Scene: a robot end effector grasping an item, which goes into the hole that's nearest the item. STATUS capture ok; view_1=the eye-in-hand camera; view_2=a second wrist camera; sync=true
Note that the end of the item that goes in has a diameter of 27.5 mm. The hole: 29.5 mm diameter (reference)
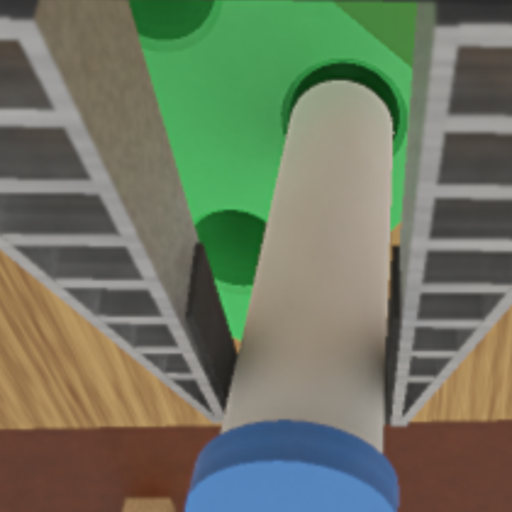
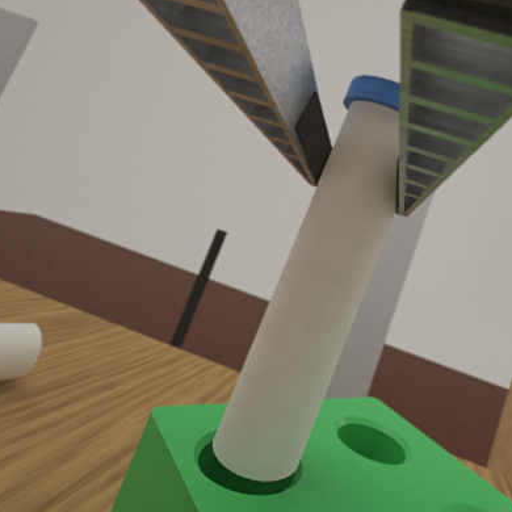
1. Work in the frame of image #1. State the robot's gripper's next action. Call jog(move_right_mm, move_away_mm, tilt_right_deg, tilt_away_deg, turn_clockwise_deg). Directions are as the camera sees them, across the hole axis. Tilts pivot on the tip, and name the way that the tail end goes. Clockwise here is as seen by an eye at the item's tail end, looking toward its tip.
jog(0.6, -2.0, 2, 1, 0)

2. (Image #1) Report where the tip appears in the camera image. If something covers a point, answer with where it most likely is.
(341, 130)

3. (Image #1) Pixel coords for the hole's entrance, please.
(344, 122)

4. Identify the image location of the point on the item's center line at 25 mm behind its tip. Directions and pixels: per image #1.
(335, 181)

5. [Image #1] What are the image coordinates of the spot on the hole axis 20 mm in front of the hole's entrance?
(342, 164)

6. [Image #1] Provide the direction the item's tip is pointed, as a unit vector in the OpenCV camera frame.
[0.04, -0.76, 0.65]

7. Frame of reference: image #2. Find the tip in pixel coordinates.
(256, 452)

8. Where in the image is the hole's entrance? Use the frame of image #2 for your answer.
(250, 457)

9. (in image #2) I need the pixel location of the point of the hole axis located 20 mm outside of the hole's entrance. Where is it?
(274, 392)

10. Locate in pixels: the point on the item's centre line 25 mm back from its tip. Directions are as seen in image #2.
(287, 374)

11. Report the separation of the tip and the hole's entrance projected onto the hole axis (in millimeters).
0.7

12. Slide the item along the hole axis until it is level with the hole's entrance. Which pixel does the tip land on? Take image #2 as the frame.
(255, 455)

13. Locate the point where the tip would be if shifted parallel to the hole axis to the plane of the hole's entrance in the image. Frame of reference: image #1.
(341, 128)

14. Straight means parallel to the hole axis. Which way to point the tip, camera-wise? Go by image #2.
Toward the camera.

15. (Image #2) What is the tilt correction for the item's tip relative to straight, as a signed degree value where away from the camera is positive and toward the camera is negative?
-2°
